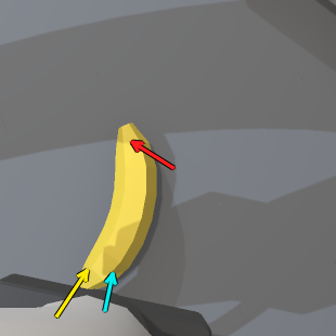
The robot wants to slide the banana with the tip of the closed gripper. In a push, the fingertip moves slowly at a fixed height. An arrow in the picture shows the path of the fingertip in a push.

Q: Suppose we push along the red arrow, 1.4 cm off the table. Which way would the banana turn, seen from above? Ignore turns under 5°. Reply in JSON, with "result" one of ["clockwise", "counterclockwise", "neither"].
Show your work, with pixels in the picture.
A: The push goes from [173, 167] to [132, 142].
In the picture, it goes mostly left.
The center of mass is at [124, 212].
The push's line passes above the center of mass.
Pushing left, above the center of mass, turns it counterclockwise.
Answer: {"result": "counterclockwise"}
